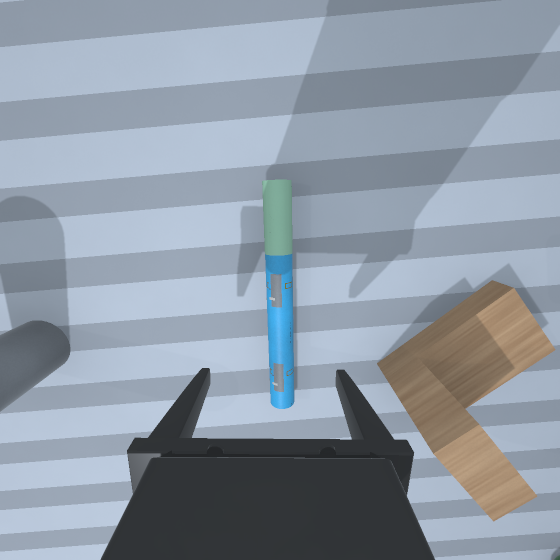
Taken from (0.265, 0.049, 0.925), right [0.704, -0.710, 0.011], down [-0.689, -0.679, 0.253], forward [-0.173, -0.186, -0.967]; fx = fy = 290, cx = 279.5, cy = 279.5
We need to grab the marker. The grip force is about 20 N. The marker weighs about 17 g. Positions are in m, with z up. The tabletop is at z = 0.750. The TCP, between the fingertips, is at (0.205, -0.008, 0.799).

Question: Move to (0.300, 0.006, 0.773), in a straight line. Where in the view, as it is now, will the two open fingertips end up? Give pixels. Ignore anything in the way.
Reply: (323, 214) and (443, 216)

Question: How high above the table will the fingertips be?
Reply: 0.023 m

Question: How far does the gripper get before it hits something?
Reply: All the way

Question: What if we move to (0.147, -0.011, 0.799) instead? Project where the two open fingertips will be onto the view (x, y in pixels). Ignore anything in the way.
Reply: (142, 449) and (259, 450)
